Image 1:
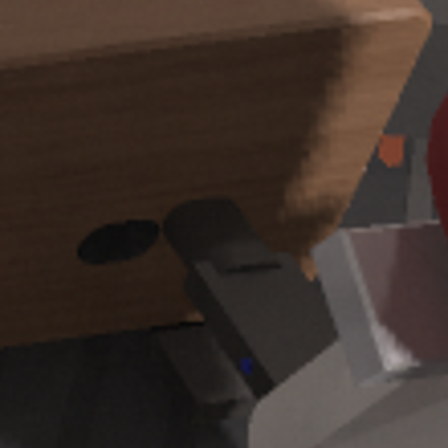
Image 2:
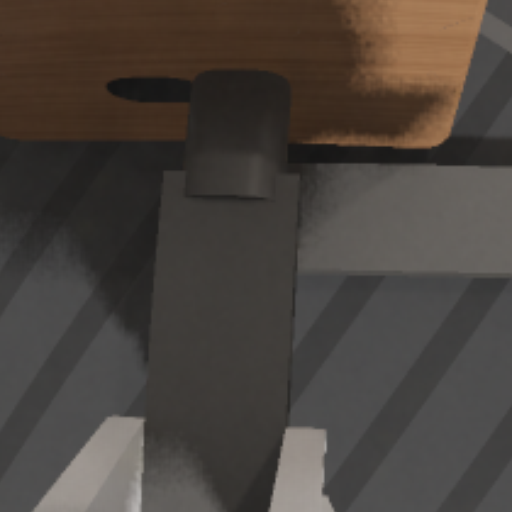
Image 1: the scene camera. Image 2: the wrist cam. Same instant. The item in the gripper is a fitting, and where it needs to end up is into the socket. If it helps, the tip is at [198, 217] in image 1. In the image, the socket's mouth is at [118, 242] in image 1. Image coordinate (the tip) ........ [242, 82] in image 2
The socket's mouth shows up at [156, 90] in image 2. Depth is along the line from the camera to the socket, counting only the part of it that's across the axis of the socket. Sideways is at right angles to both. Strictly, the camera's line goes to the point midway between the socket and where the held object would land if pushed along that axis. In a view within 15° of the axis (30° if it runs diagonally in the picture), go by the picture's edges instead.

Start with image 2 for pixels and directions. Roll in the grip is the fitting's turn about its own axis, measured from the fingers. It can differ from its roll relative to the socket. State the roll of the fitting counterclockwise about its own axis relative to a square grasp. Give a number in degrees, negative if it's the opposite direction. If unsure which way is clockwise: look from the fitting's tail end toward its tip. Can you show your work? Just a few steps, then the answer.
Across its tip, its midline runs from [195, 82] to [289, 84]
Square in the fingers, that would run from [195, 82] to [289, 84]
So it's rolled about 0°
Final answer: 0

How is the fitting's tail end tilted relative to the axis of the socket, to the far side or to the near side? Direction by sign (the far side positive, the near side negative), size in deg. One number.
-3

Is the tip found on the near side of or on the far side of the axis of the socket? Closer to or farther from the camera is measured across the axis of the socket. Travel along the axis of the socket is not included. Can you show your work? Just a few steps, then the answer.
Image 2: tip at [242, 82], socket at [156, 90]
Image 1: tip at [198, 217], socket at [118, 242]
Let g be the gap along the axis, d the offset away from image 2's camera, and s the offset to the right in image 2
s ≈ 10.0 mm
In image 2 it looks -2.0 mm out along the axis: 0.94 g + 0.33 d - 0.02 s = -2.0
In image 1 it looks 11.4 mm across the axis (right is positive): -0.73 d + 0.68 s = 11.4
Solving: g = 0.3 mm, d = -6.3 mm
Final answer: near side
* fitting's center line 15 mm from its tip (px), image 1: [246, 286]
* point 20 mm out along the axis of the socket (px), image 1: [176, 340]
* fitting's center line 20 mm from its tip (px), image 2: [228, 253]
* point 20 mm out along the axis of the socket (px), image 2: [139, 252]
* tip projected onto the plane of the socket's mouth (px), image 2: [242, 80]
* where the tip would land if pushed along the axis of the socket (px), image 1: [197, 215]
